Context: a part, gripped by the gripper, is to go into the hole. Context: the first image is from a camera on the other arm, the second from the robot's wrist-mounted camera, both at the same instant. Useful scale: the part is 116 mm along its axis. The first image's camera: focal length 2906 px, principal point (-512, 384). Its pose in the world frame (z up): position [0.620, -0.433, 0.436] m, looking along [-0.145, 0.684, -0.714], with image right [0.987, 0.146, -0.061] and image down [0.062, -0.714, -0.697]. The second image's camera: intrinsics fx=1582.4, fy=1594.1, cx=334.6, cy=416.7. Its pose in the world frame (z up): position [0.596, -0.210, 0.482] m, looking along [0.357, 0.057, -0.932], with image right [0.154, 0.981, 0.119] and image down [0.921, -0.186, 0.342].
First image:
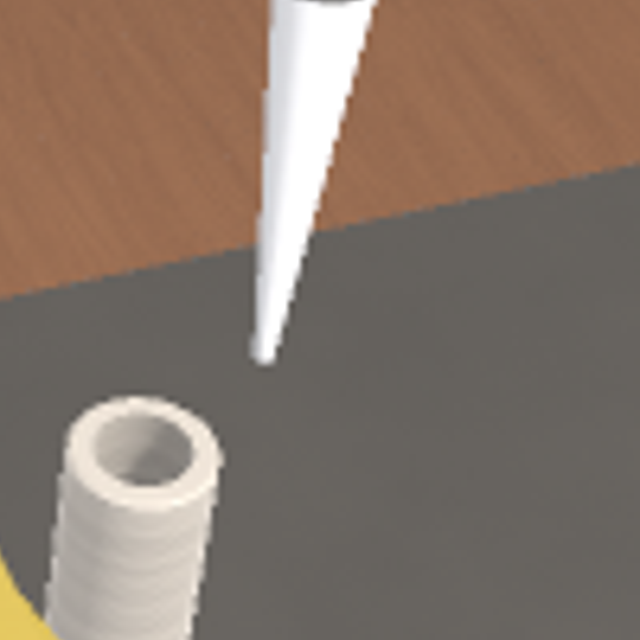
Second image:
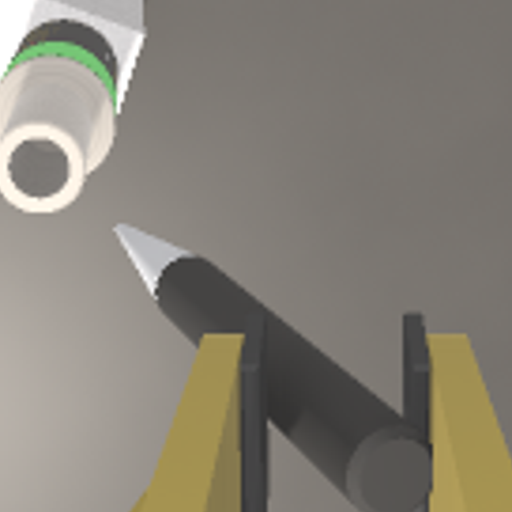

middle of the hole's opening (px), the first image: (143, 449)
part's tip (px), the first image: (262, 357)
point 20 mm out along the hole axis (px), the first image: (164, 302)
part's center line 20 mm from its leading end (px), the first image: (292, 178)
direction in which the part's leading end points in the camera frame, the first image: [0.00, 0.84, 0.54]
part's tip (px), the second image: (121, 228)
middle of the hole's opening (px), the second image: (39, 168)
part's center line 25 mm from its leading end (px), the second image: (160, 263)
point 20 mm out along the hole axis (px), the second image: (31, 194)
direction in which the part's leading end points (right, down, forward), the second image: [-0.35, -0.31, 0.88]
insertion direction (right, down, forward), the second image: [-0.12, -0.34, 0.93]
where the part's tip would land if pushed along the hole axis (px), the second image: (121, 224)
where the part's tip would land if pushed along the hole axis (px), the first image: (259, 376)
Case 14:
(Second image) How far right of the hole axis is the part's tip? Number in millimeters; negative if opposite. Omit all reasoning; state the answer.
12.6
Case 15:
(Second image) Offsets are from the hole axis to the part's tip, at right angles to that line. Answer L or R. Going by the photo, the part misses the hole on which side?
R
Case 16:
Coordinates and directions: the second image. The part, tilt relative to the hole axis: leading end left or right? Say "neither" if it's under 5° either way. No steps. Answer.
left
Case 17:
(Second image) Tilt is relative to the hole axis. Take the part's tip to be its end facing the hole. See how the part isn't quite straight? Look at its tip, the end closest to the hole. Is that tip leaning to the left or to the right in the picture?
Left
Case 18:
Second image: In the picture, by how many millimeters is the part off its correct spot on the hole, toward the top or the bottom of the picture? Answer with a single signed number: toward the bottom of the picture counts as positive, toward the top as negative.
+9.6 mm
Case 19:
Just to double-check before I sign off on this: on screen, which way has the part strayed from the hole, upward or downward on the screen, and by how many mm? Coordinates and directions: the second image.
Downward, 9.6 mm
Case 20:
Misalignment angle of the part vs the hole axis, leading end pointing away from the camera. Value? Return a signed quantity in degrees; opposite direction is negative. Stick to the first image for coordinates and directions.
-14
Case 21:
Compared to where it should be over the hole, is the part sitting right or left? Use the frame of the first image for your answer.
right
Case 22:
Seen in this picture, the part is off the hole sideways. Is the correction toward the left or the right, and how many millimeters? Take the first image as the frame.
Toward the left, 9.8 mm
